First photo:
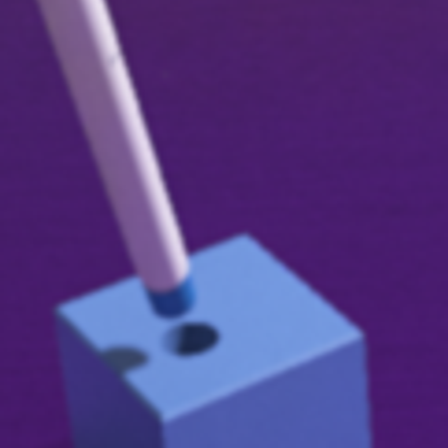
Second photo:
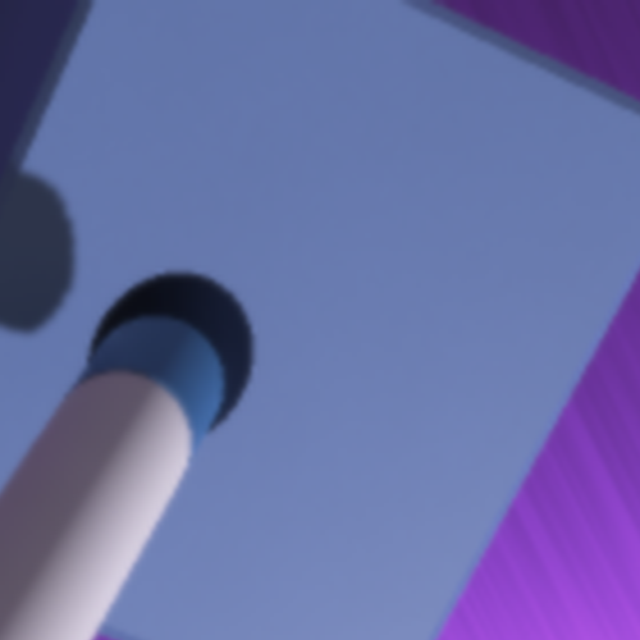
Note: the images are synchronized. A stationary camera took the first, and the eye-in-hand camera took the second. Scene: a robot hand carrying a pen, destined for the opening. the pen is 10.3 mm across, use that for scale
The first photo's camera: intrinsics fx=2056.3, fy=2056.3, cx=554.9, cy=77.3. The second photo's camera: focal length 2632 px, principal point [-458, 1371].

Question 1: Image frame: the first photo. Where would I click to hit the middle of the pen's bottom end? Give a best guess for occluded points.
[173, 301]
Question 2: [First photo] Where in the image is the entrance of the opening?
[189, 339]
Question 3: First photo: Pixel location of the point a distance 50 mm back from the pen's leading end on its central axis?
[130, 174]
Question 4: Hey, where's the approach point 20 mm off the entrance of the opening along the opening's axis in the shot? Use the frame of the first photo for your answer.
[181, 263]
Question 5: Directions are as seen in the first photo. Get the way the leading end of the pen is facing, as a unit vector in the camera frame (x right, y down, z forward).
[0.02, 0.59, 0.81]
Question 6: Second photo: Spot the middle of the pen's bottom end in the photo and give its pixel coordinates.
[156, 381]
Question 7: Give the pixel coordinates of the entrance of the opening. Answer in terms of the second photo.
[170, 361]
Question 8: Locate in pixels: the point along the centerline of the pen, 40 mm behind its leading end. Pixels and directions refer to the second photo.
[28, 589]
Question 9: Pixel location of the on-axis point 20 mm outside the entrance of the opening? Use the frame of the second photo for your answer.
[227, 397]
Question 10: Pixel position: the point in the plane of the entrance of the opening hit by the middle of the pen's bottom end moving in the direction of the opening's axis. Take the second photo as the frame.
[125, 360]
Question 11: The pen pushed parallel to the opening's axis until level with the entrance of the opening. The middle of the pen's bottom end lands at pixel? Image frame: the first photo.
[179, 347]
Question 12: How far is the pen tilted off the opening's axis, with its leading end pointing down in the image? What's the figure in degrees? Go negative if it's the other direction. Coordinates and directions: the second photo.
-12
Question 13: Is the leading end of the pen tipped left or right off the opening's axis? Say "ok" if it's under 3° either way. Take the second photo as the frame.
right
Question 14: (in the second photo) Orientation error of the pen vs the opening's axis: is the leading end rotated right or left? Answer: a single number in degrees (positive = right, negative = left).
22
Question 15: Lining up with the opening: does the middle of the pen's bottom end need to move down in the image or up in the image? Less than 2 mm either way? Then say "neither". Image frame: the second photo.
neither
